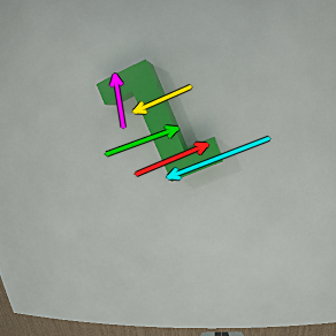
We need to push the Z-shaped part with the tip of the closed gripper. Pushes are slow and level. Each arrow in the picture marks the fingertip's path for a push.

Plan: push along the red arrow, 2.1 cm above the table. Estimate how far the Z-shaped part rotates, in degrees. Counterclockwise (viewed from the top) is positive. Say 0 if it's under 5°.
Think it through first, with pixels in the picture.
The push goes from [136, 174] to [206, 144].
In the picture, it goes mostly right.
The center of mass is at [161, 120].
The push's line passes below the center of mass.
Pushing right, below the center of mass, turns it counterclockwise.
Answer: 36
